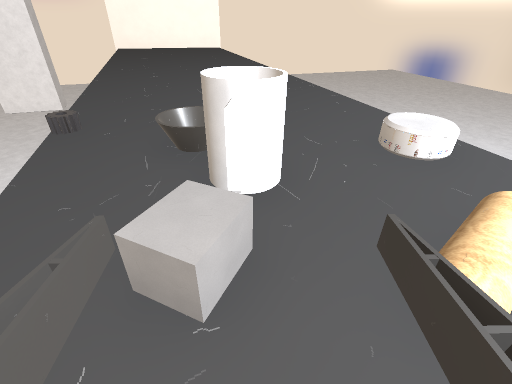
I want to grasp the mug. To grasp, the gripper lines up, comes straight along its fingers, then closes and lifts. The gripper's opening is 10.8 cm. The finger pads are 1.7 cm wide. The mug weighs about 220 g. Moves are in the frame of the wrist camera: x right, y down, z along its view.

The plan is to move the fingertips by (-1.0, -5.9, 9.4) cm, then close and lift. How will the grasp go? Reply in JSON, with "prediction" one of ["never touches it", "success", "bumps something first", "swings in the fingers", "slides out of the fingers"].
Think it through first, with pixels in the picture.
Open fingertips: (163, 133) and (310, 134)
Their height above the table: 6.7 cm
Way in: clear.
The fingers overlap it by 0.6 cm from their tips.
Width at the pads: 1.2 cm
Once gripped, the pads press on it head-on.
Weight: about 220 g
Center of mass: (244, 137)
The pads can hold that.
Answer: {"prediction": "success"}

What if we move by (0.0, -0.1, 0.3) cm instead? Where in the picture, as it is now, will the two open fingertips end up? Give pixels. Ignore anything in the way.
(114, 229) and (378, 227)

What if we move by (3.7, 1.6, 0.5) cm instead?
(207, 270) and (464, 267)

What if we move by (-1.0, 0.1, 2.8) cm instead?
(119, 226) and (335, 225)

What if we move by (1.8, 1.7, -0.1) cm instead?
(155, 276) and (427, 272)
